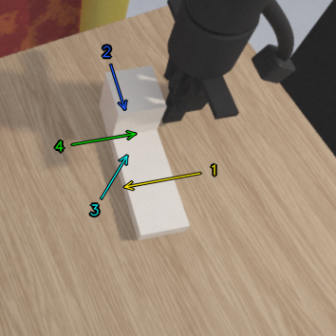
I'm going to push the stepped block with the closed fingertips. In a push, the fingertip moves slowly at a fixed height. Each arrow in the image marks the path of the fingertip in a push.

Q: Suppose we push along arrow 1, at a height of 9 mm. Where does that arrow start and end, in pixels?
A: From (200, 173) to (125, 187)

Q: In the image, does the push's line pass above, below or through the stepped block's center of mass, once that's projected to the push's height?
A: Below it

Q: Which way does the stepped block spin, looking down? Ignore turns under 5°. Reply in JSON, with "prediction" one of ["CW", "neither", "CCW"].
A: {"prediction": "CW"}
